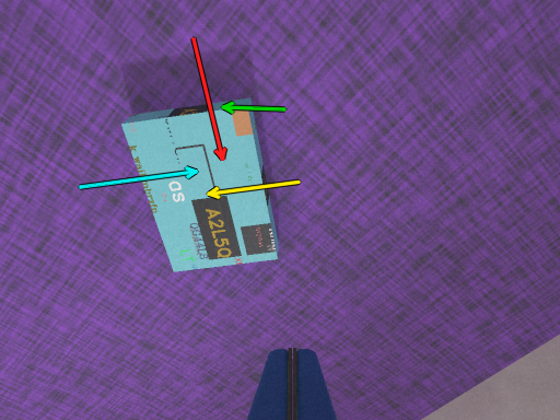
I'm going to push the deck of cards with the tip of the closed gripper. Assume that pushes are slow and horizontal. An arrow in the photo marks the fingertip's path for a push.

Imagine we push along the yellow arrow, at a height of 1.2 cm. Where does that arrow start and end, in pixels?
From (298, 182) to (209, 193)

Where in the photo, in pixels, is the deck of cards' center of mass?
(209, 191)

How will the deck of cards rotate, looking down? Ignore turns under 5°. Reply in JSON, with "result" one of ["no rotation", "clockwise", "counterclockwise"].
{"result": "no rotation"}
